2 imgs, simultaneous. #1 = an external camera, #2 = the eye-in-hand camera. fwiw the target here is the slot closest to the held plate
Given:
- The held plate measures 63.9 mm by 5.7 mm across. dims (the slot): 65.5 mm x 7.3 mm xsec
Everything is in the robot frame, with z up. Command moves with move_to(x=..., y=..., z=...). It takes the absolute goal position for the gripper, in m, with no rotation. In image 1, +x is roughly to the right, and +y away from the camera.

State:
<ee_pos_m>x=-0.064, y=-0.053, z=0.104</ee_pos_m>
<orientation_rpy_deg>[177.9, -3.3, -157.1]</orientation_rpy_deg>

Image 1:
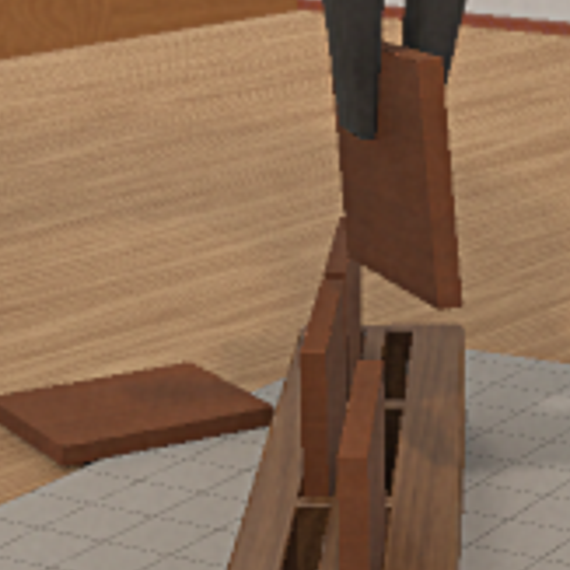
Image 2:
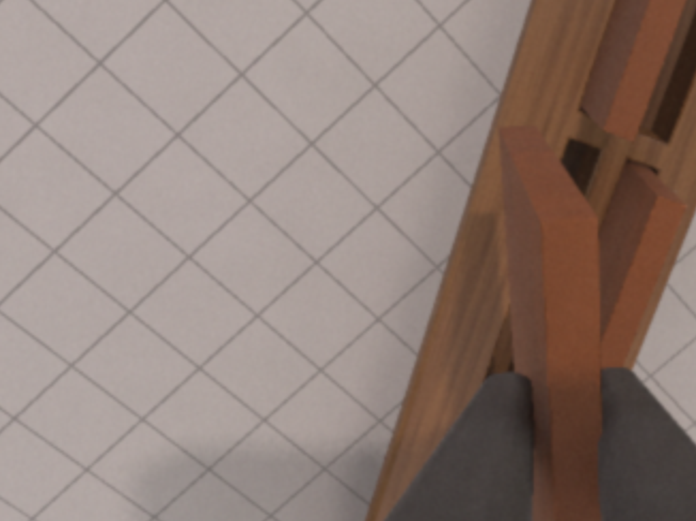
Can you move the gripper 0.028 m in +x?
move_to(x=-0.036, y=-0.053, z=0.104)
